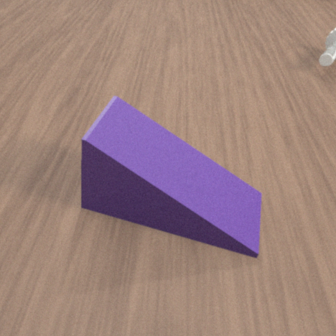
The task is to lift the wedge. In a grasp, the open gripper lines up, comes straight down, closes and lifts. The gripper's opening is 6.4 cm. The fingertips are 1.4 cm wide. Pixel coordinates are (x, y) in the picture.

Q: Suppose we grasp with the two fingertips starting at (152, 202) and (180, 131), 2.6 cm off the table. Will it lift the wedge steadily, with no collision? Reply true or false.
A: true
